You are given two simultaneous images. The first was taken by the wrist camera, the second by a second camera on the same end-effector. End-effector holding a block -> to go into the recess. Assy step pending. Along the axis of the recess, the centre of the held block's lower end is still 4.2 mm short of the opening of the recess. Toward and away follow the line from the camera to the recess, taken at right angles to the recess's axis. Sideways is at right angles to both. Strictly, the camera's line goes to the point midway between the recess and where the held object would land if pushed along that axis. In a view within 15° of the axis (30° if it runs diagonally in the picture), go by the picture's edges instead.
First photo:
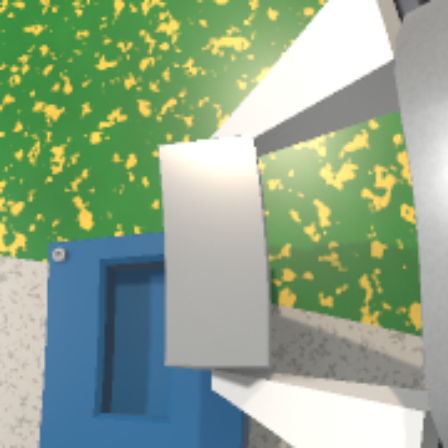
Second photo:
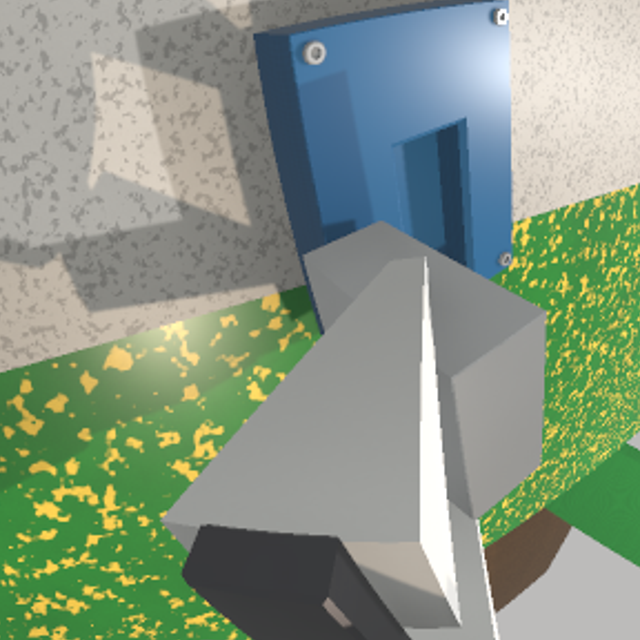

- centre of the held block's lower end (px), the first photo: [234, 286]
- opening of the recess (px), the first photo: [135, 337]
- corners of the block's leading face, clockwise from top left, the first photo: [195, 209], [264, 204], [270, 370], [198, 369]
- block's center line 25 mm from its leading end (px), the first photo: [227, 273]
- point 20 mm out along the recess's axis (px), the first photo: [116, 331]
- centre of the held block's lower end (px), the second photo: [361, 316]
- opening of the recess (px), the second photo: [438, 216]
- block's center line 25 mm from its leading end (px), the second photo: [412, 359]
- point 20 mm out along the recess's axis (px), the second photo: [485, 238]
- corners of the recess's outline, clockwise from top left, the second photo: [397, 149], [462, 124], [470, 269], [417, 303]
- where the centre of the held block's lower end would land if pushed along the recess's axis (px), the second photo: [353, 309]
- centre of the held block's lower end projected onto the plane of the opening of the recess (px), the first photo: [236, 289]
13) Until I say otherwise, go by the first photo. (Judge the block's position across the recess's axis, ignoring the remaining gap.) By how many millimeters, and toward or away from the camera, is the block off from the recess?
22.4 mm toward the camera.
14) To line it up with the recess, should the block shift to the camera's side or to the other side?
the other side
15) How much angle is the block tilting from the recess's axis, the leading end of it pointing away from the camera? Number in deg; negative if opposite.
+4
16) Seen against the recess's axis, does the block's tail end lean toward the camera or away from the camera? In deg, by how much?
toward, 4 degrees
